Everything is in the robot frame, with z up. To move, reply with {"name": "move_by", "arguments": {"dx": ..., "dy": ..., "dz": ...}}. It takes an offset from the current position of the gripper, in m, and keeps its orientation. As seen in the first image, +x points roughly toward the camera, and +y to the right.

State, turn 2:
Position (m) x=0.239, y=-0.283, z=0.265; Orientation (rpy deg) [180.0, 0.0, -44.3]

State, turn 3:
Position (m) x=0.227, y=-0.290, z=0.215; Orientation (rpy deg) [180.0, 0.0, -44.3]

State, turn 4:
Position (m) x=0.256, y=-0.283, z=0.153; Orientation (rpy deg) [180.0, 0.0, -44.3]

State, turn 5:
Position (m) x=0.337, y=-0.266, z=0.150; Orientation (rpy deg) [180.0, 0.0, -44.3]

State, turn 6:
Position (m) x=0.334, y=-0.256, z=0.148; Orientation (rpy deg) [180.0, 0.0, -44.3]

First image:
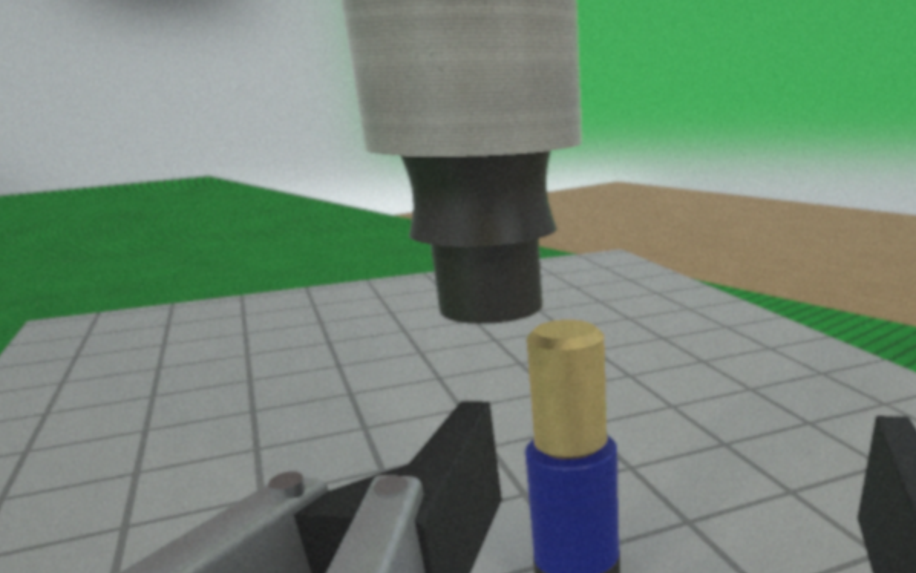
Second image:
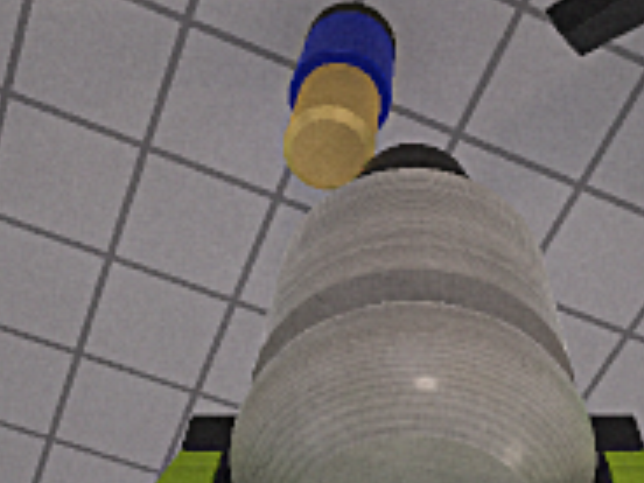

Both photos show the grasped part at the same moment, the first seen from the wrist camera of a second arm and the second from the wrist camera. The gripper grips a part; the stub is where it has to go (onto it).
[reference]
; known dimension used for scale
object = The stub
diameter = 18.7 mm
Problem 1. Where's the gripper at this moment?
x=0.334, y=-0.256, z=0.148
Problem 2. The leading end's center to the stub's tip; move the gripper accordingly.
{"name": "move_by", "arguments": {"dx": -0.008, "dy": 0.016, "dz": -0.008}}
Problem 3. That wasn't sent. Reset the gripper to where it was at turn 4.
{"name": "move_by", "arguments": {"dx": -0.078, "dy": -0.027, "dz": 0.005}}
